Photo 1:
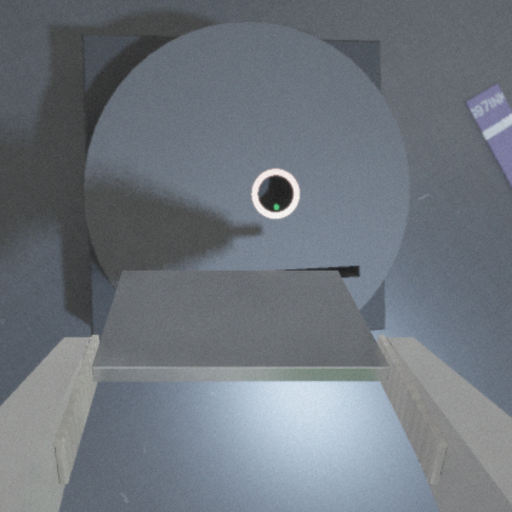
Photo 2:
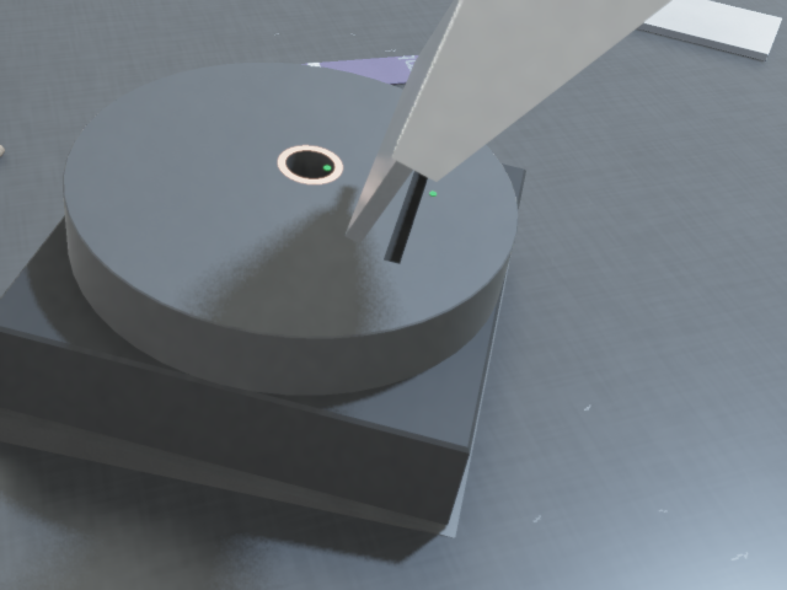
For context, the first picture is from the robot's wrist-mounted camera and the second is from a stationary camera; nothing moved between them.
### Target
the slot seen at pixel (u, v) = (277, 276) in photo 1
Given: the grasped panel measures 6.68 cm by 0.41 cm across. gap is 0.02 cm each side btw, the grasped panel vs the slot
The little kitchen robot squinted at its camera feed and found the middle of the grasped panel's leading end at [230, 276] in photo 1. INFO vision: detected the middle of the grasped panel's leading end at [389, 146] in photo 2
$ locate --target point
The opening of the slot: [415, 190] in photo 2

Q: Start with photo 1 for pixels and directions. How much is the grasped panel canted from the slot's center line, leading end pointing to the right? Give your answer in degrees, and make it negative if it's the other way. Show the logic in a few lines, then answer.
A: Leading end at [230, 276]
30 mm back along its center line: [236, 336]
If it were straight, that would be at [256, 298]
The difference has a component of 17.6 px to the left
At about 3.88 px/mm, that's 17.6 / 3.88 = 4.5 mm
Its rear end leans asin(4.5 / 30) = 9° that way, so its leading end points to the right
Answer: 9
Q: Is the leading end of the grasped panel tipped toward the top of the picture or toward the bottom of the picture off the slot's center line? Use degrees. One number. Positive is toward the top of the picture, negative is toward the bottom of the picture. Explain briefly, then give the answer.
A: Leading end at [230, 276]
30 mm back along its center line: [236, 336]
If it were straight, that would be at [256, 298]
The difference has a component of 39.0 px toward the bottom of the picture
At about 3.97 px/mm, that's 39.0 / 3.97 = 9.8 mm
Its rear end leans asin(9.8 / 30) = 19° that way, so its leading end points toward the top of the picture
Answer: 19
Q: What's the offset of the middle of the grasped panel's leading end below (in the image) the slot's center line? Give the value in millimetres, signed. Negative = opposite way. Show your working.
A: Leading end at [230, 276], slot at [277, 276]
Gap along the axis ≈ 29.1 mm
Pushed straight in, it lands at [213, 261]
Its miss has a component of 16.1 px toward the top of the picture
Scale that way ≈ 2.64 px/mm
Offset = 16.1 / 2.64 = 6.1 mm
Answer: -6.1
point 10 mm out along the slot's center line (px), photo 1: [286, 281]
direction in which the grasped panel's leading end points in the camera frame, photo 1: [0.00, -0.34, 0.94]
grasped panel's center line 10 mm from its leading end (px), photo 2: [406, 121]
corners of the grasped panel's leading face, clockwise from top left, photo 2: [413, 62], [427, 70], [359, 244], [344, 236]
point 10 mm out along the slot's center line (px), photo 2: [421, 161]
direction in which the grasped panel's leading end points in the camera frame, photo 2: [-0.41, 0.50, 0.76]
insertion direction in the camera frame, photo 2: [-0.14, 0.73, 0.66]
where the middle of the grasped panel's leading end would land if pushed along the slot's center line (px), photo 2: [373, 236]
